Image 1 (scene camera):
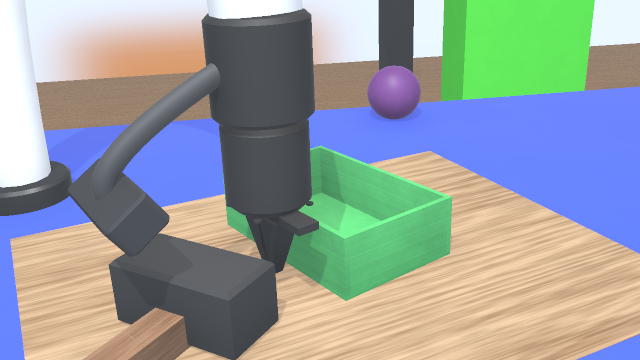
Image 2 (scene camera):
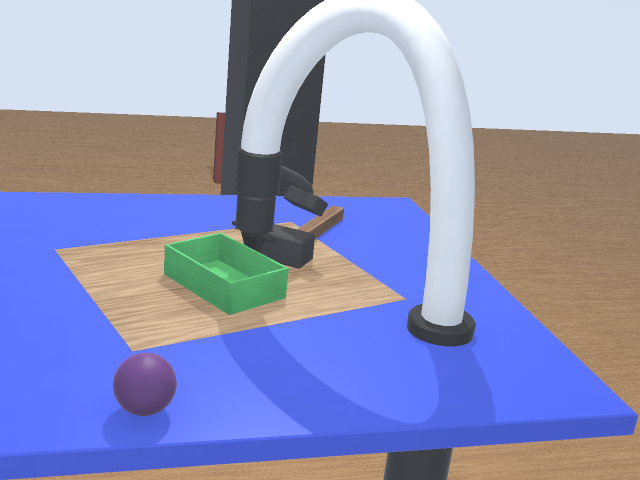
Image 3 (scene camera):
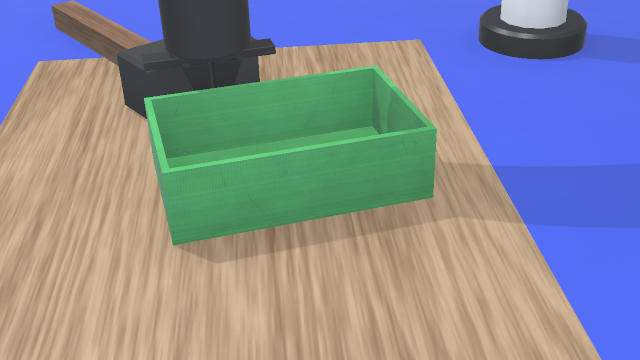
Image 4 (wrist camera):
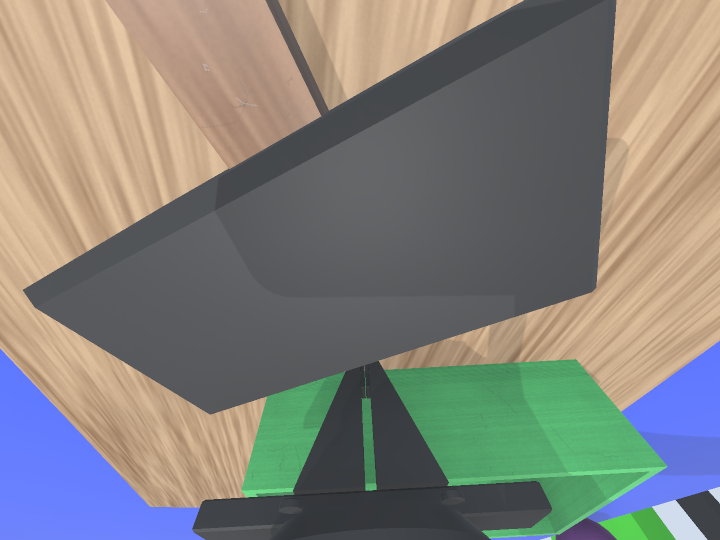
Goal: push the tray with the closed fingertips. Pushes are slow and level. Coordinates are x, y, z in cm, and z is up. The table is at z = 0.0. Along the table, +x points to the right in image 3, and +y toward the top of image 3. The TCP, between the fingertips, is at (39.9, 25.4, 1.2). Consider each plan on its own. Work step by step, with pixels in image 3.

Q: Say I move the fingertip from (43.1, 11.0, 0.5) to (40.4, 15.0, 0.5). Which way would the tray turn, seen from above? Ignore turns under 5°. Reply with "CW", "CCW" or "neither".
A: Center of mass: (285, 156)
Path: (246, 249) to (204, 210)
Looking along the push, its line passes 6.1 cm left of the center of mass.
Pushing on the left turns it clockwise.
Answer: CW

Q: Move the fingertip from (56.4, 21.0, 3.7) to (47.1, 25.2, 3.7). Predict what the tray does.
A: Center of mass: (285, 156)
Path: (470, 107) to (319, 83)
Looking along the push, its line passes 6.4 cm right of the center of mass.
Pushing on the right turns it counterclockwise.
Answer: It slides, and turns counterclockwise by about 25° (seen from above).

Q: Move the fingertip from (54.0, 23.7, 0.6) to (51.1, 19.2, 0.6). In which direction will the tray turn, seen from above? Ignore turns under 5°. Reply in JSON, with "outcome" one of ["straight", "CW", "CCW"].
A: Center of mass: (285, 156)
Path: (424, 133) to (385, 167)
Looking along the push, its line passes 5.1 cm left of the center of mass.
Pushing on the left turns it clockwise.
Answer: {"outcome": "CW"}

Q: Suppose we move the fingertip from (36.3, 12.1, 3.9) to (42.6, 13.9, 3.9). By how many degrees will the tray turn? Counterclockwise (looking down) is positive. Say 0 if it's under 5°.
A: Center of mass: (285, 156)
Path: (113, 187) to (236, 167)
Looking along the push, its line passes 4.3 cm right of the center of mass.
Pushing on the right turns it counterclockwise.
Answer: 13
